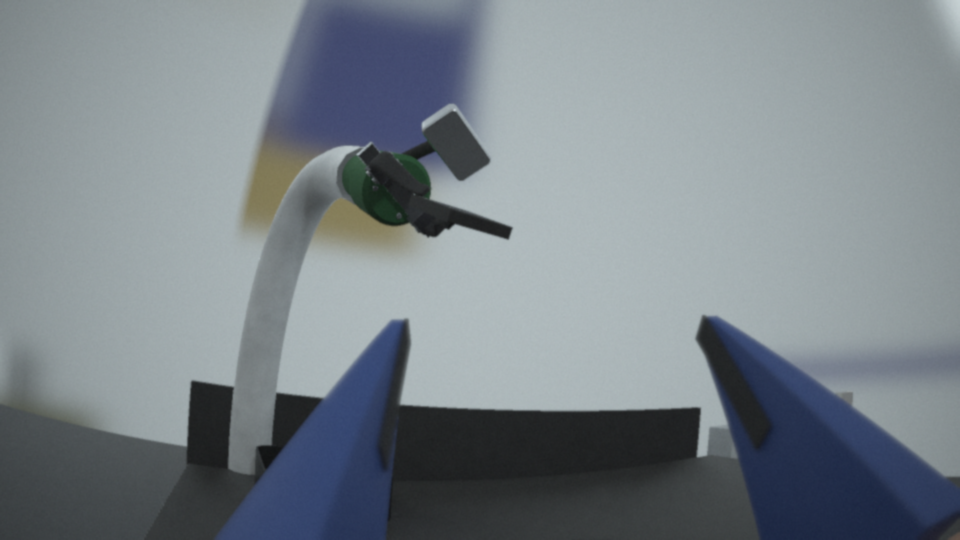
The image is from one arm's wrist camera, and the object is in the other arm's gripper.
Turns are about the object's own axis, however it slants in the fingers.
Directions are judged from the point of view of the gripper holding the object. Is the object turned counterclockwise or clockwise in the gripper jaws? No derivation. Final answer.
Clockwise
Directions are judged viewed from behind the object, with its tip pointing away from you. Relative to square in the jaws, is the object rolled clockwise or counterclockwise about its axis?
Clockwise
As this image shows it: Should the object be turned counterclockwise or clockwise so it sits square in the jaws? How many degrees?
32° clockwise
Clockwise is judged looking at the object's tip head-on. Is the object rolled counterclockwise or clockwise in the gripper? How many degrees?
32° counterclockwise
